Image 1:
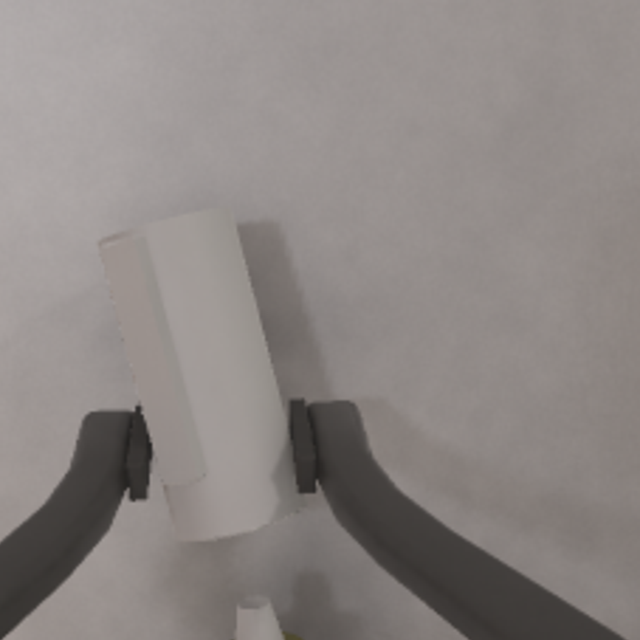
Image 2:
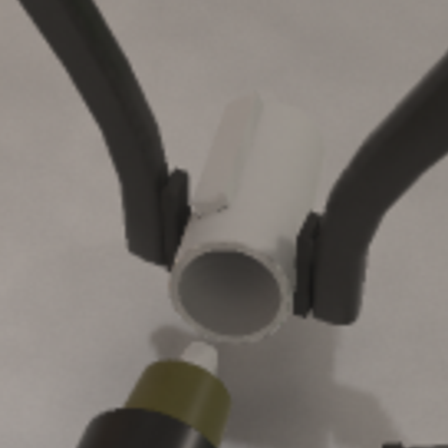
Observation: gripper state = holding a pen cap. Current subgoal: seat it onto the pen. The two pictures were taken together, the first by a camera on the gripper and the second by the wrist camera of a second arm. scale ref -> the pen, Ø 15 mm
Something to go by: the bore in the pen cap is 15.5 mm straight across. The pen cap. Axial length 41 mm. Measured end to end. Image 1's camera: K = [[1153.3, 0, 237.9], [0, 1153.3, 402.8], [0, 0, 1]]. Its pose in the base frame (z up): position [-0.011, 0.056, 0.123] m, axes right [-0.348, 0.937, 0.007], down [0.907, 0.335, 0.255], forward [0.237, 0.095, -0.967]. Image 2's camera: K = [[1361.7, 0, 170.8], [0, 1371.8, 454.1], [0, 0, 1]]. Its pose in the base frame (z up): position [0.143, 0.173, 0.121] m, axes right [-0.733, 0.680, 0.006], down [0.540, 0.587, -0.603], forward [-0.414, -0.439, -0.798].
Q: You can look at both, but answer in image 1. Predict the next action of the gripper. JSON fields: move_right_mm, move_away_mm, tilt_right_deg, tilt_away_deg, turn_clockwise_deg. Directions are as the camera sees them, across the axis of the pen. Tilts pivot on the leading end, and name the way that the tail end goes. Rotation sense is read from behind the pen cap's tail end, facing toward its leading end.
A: {"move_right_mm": -0.1, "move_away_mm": 0.0, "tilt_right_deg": 6, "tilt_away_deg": -10, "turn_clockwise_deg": 0}
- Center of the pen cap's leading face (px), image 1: (242, 520)
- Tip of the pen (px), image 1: (253, 602)
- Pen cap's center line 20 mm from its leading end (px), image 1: (204, 379)
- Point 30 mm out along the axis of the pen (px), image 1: (223, 395)
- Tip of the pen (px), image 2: (203, 353)
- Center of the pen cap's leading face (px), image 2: (229, 294)
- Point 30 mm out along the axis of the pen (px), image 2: (262, 214)
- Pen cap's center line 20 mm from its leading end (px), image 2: (251, 220)
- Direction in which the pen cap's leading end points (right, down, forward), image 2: [-0.20, 0.67, -0.72]
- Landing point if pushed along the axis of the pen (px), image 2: (203, 353)
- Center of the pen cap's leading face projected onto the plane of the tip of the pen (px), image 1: (254, 602)

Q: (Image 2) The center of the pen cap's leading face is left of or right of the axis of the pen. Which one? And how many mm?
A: 0.1 mm right
